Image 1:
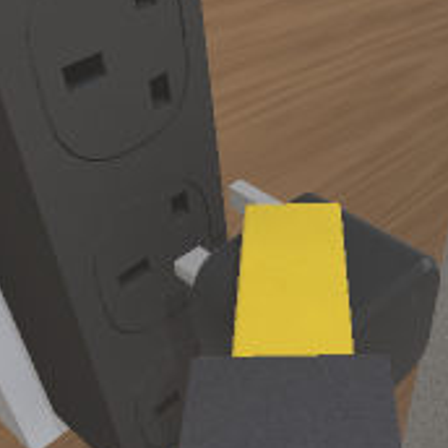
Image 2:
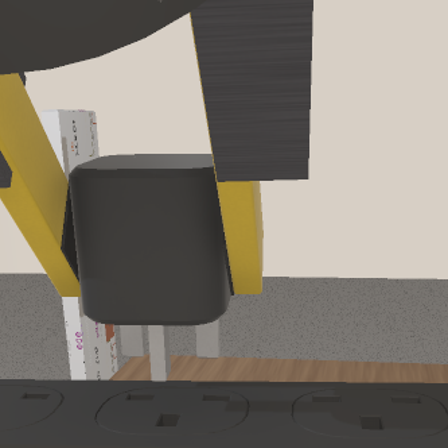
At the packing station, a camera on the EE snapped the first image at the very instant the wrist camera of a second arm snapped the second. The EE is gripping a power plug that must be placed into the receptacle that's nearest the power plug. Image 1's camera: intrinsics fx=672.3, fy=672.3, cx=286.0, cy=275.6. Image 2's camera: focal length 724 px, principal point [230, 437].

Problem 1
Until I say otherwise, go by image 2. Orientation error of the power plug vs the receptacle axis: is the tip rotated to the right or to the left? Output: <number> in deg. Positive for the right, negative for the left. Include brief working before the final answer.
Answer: Tip at [165, 367]
50 mm back along its center line: [155, 179]
If it were straight, that would be at [154, 179]
The difference has a component of 0.9 px to the right
At about 3.96 px/mm, that's 0.9 / 3.96 = 0.2 mm
Its tail end leans asin(0.2 / 50) = 0° that way
Answer: 0

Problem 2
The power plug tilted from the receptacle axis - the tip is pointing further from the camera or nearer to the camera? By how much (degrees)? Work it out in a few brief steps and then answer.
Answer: If it were straight, the power plug would be seen about 72° from end-on
It's seen about 70° from end-on
Its tail end leans 72 - 70 = 2° nearer to the camera, so its tip points further from the camera
Answer: further, 2°

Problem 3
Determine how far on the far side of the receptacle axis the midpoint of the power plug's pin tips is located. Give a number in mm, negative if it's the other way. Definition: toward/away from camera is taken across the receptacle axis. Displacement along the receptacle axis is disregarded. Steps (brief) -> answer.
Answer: Image 2: tip at [165, 367], receptacle at [173, 409]
Image 1: tip at [209, 244], receptacle at [158, 259]
Let g be the gap along the axis, d the offset away from image 2's camera, and s the offset to the right in image 2
s ≈ -1.4 mm
In image 2 it looks 11.8 mm out along the axis: 0.93 g + 0.36 d = 11.8
In image 1 it looks -10.1 mm across the axis (down is positive): -0.92 d + 0.38 s = -10.1
Solving: g = 8.7 mm, d = 10.4 mm
Answer: 10.4
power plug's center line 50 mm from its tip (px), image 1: [364, 348]
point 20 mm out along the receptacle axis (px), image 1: [213, 294]
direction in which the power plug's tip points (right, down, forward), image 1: [-0.72, -0.47, 0.52]
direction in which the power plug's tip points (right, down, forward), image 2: [0.01, 0.90, 0.44]
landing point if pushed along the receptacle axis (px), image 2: [167, 396]
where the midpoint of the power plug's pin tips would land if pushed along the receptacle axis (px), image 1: [186, 230]
